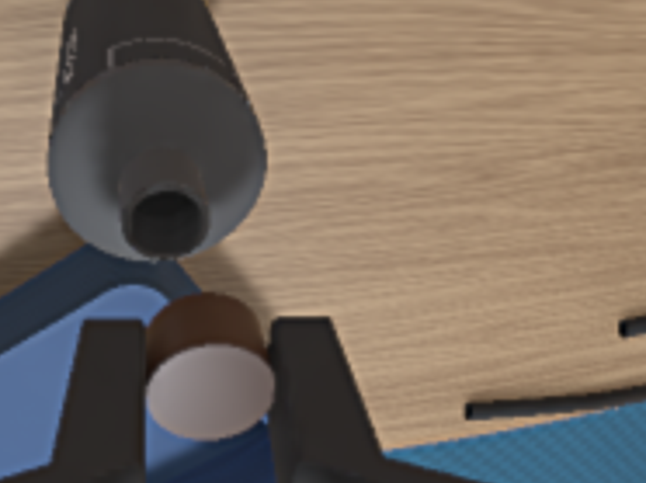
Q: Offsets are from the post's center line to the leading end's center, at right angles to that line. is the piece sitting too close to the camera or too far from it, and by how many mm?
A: too far from the camera, 14.7 mm
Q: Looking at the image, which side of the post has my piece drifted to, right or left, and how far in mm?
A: Right, 2.5 mm
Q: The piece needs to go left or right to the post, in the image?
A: Left
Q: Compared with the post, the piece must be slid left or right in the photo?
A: Left
